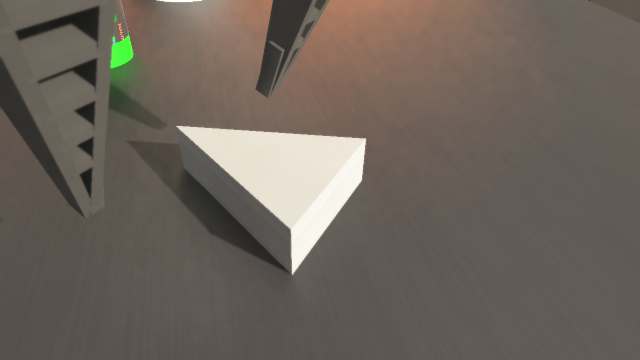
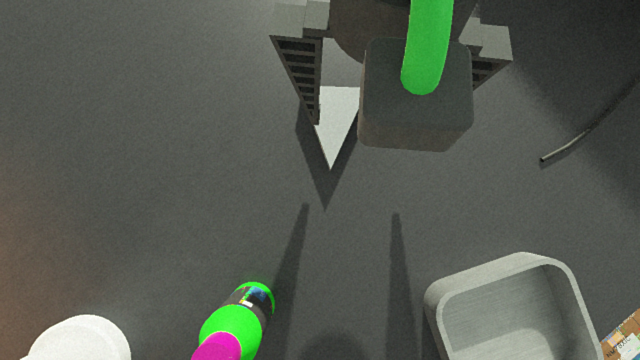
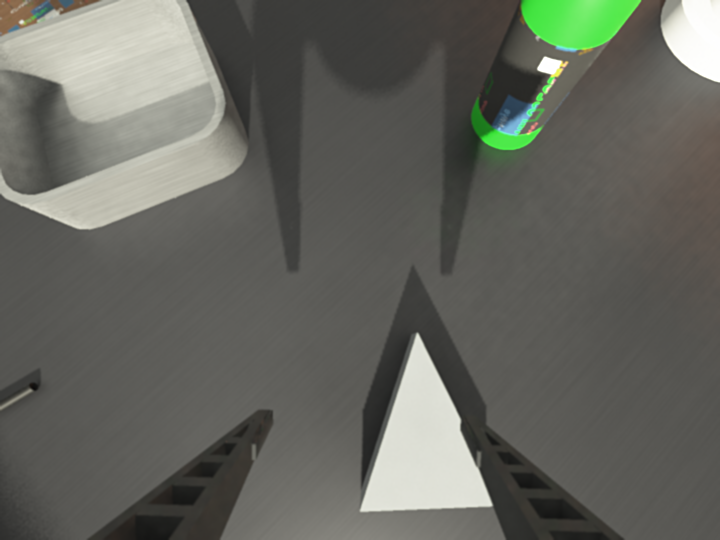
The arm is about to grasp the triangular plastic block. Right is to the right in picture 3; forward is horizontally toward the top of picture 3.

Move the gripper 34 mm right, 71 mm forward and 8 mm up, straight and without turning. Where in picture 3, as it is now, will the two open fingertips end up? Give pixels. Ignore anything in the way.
(352, 252) and (531, 255)

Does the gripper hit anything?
No.
